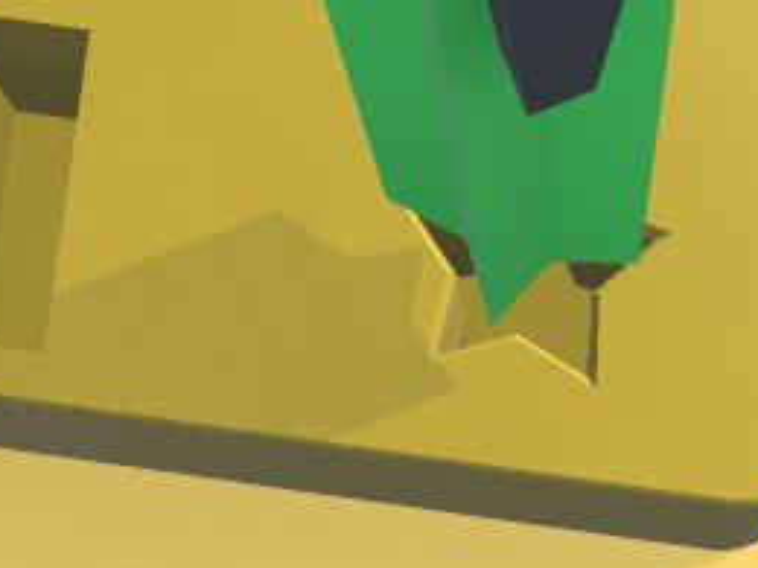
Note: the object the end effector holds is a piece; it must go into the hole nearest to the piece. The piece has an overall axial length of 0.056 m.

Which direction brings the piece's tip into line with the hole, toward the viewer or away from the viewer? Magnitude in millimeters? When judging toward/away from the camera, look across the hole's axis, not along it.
0.0 mm

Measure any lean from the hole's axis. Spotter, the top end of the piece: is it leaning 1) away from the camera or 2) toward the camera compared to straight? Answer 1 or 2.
2

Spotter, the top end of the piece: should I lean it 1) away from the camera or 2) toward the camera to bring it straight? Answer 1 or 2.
1

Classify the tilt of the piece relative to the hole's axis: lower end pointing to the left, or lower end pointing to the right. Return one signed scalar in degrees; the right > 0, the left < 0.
+1

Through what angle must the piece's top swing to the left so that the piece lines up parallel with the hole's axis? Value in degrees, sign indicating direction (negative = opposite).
-1

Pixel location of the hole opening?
(526, 257)

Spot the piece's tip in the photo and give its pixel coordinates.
(523, 188)

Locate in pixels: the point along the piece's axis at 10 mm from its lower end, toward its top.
(519, 135)

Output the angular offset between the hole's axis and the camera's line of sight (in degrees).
30

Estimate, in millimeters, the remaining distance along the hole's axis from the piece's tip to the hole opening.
13.7 mm

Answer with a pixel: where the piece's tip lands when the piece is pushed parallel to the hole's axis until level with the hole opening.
(526, 258)
